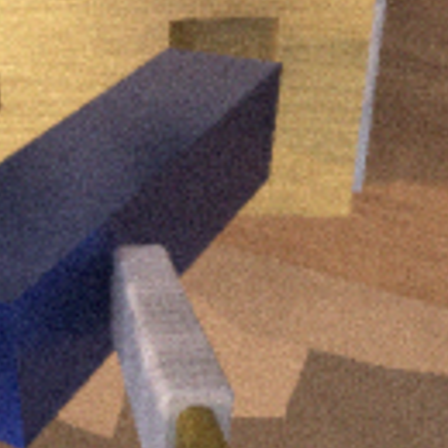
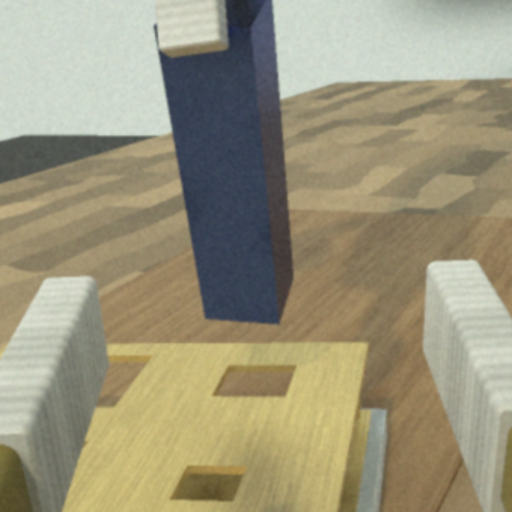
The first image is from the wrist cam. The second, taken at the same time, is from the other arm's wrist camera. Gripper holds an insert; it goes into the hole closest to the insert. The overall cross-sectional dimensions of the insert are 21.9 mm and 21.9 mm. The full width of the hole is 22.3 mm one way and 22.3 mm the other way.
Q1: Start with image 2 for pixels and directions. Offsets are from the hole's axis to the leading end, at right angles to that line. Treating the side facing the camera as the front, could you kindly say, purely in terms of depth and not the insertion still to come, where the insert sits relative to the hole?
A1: Behind it

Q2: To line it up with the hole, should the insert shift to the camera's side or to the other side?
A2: the camera's side

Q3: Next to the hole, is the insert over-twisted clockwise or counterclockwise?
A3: clockwise

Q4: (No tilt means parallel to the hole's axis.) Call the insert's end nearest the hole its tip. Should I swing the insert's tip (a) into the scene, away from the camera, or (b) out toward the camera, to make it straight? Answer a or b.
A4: b

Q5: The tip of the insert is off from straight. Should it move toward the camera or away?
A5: toward

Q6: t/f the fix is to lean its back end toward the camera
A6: false

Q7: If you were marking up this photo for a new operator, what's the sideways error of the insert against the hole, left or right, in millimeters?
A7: Right, 1 mm

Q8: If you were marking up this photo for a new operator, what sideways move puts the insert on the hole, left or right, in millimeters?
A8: Left, 1 mm
